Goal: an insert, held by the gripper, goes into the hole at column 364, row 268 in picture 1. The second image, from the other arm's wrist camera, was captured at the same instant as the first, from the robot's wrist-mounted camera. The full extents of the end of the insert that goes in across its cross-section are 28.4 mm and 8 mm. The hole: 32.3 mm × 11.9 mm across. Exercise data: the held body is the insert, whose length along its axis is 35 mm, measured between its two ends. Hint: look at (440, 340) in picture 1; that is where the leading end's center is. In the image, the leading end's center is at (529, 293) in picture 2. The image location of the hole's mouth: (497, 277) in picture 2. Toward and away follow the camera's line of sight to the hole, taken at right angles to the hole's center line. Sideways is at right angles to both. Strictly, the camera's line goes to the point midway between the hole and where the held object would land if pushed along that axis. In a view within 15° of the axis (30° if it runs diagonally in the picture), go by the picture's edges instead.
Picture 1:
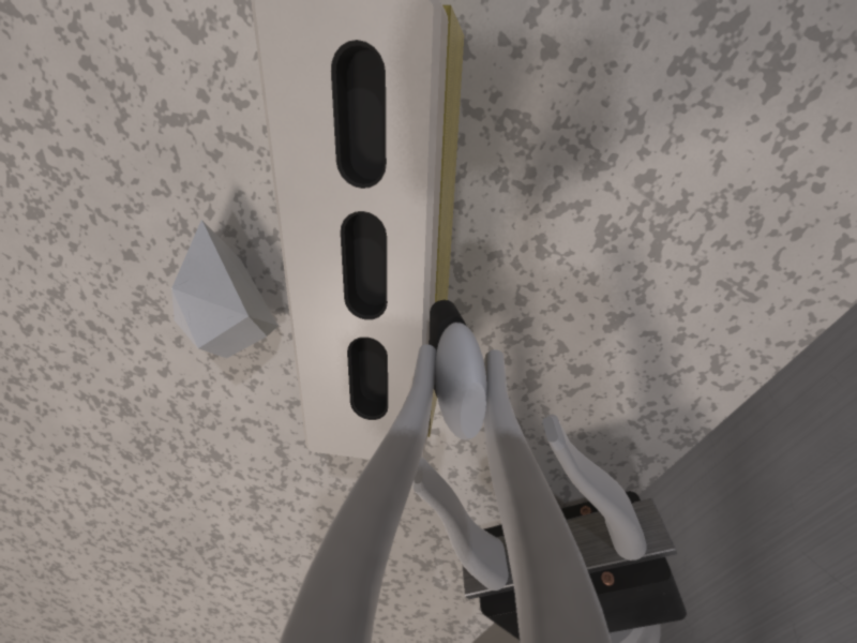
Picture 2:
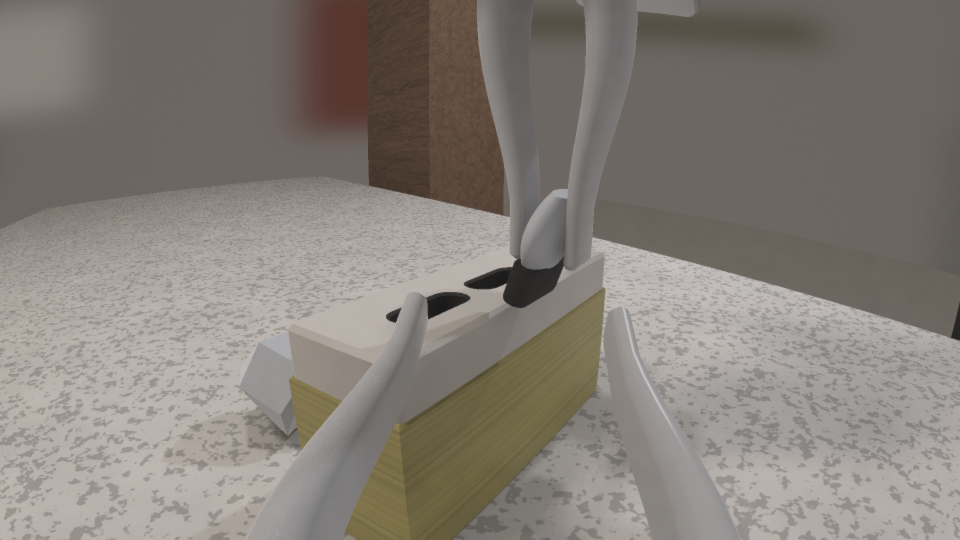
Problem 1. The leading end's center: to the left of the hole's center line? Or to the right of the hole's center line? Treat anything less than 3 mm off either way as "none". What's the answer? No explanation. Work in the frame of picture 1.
right
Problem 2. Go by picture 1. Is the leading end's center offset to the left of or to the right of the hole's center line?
right
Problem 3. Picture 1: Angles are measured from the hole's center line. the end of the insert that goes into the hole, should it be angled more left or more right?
right
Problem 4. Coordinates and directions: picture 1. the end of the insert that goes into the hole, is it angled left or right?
left
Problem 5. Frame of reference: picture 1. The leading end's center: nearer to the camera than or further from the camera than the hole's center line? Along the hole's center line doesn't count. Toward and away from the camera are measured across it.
further
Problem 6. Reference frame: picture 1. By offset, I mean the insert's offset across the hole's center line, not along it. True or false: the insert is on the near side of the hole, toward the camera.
False
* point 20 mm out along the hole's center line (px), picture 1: (343, 295)
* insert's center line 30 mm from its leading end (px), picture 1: (467, 399)
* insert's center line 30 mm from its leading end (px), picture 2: (561, 207)
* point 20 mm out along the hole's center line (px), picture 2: (498, 225)
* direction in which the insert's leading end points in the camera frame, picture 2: [-0.28, 0.87, 0.42]
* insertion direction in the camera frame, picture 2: [0.00, 0.97, 0.26]
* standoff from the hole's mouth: 0.33 cm
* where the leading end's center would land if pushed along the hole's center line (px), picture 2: (529, 302)
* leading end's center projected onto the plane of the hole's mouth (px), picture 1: (441, 334)
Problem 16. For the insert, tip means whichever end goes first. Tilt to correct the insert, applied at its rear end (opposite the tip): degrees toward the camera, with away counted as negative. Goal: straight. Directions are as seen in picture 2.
-9.6°
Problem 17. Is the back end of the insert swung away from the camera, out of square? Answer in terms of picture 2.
No
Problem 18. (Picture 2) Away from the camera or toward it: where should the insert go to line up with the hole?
Away from it
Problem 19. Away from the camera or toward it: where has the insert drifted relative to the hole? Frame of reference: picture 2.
Toward it
